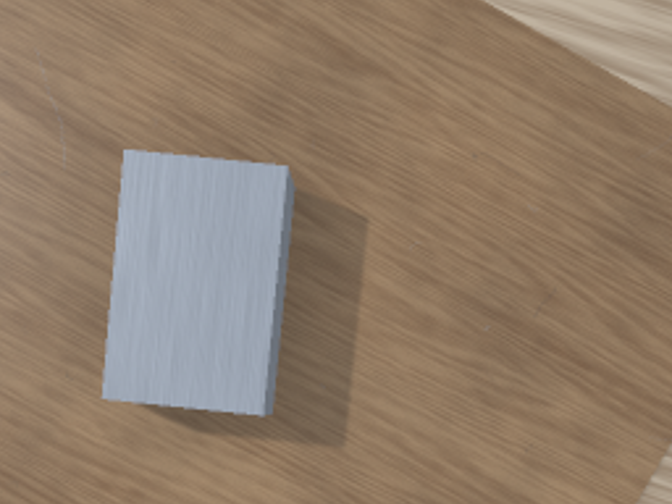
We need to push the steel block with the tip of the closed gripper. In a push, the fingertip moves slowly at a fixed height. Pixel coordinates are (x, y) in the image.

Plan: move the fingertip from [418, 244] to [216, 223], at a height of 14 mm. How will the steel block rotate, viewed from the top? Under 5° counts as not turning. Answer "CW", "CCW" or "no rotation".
CCW
